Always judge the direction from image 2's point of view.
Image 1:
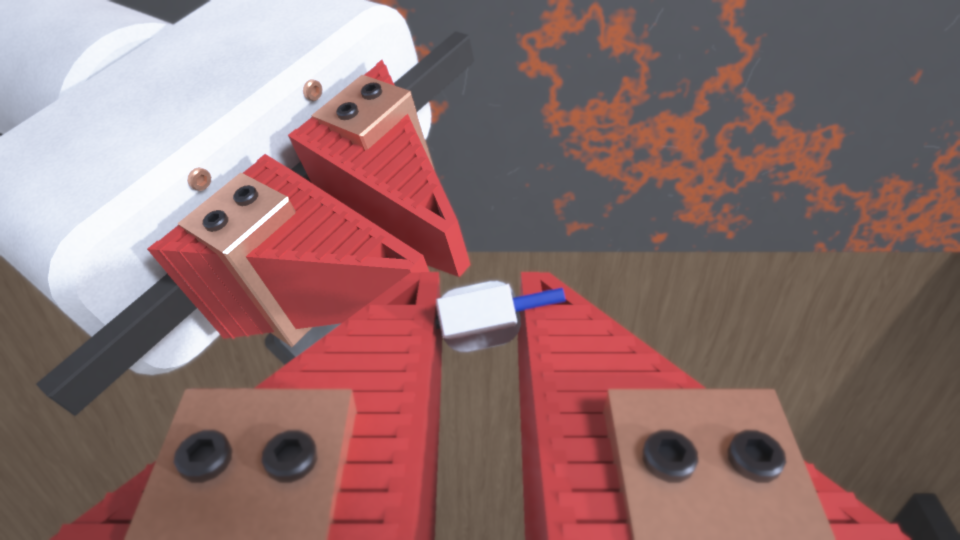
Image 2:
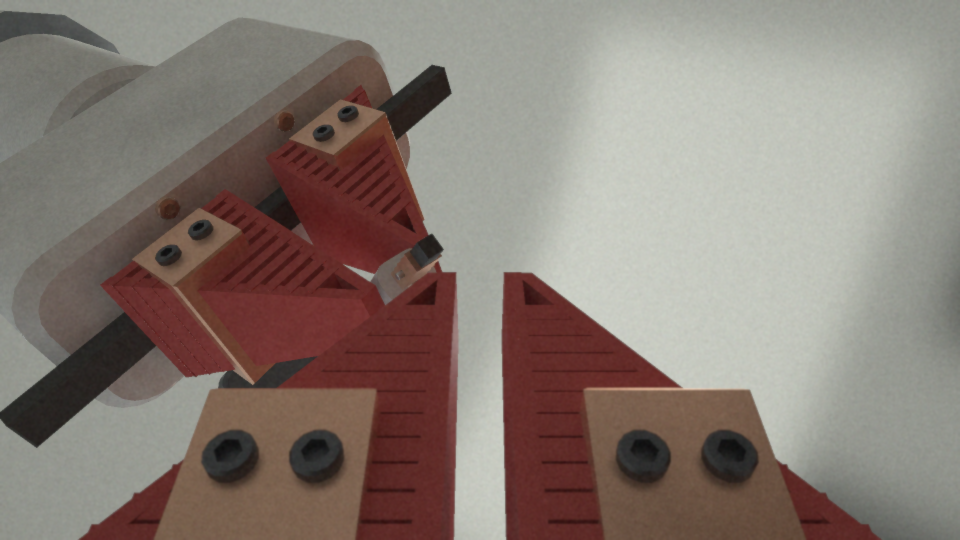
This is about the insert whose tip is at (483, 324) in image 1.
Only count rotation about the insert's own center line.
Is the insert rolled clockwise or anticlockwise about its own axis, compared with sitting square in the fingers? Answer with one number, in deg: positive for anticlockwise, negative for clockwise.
-11.7

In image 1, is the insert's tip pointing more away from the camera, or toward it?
Away

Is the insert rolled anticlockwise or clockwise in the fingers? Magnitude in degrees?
Clockwise, 11.7°

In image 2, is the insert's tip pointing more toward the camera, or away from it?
Toward
